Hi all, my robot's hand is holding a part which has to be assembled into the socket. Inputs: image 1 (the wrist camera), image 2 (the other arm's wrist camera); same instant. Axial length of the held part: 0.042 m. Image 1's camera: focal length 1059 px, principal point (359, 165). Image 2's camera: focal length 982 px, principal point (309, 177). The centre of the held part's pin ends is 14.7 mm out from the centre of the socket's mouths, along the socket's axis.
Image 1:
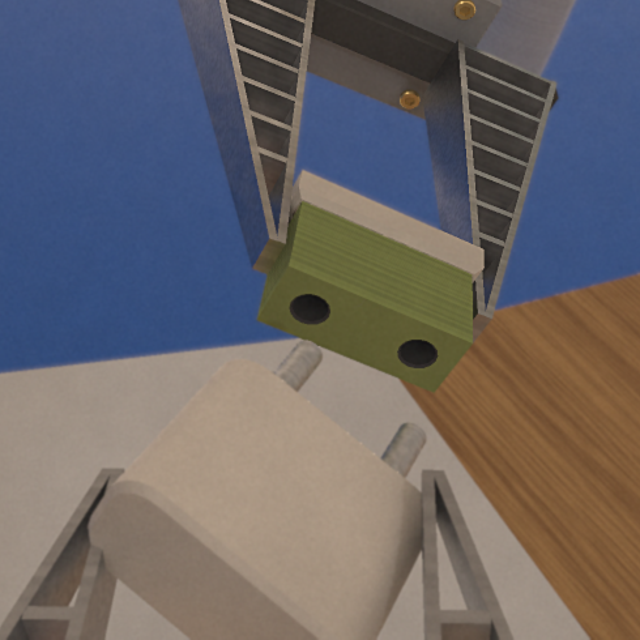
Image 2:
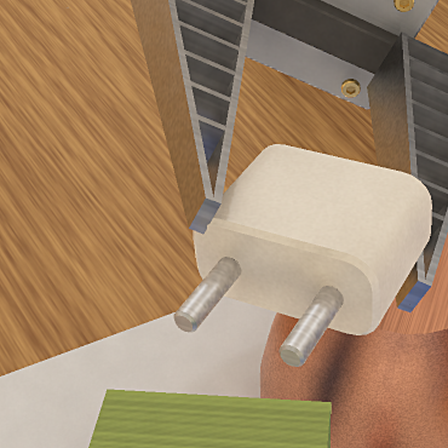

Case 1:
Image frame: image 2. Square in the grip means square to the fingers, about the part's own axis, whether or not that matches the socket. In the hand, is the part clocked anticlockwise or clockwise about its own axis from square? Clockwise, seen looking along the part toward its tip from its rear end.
clockwise
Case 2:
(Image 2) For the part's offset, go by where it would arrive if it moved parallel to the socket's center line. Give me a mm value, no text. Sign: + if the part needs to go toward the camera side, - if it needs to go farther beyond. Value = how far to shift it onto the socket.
-2.2
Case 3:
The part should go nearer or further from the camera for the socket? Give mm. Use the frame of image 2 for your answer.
Further, 2.2 mm.
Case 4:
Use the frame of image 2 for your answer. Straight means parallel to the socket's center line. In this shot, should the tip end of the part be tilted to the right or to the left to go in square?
It should be tilted to the right.
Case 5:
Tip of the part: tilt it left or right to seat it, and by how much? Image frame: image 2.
Right by 21°
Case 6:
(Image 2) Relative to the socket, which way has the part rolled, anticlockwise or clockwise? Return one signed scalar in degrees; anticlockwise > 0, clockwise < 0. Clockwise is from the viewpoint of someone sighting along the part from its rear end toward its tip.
-2
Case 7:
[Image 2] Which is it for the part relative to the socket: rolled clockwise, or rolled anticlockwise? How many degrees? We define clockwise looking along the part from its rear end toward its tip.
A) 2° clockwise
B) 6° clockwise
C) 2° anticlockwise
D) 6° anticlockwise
A
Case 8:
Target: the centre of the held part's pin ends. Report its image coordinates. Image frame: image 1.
(362, 391)
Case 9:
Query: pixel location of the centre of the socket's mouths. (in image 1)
(364, 332)
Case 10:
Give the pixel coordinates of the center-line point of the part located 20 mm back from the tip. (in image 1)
(300, 480)
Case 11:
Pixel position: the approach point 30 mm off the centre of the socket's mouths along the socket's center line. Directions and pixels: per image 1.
(347, 486)
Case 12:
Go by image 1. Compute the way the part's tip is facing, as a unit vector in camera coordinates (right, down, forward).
[0.40, -0.40, 0.82]
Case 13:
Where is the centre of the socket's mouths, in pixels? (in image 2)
(220, 425)
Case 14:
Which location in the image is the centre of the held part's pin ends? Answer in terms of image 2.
(235, 340)
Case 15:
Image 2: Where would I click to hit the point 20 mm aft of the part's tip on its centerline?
(292, 264)
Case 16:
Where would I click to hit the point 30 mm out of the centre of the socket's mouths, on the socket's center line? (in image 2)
(247, 283)
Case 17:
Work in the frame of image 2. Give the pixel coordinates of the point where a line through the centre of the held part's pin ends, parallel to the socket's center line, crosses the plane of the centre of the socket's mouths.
(221, 415)
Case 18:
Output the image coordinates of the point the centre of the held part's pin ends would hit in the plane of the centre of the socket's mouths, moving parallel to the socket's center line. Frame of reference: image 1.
(369, 322)
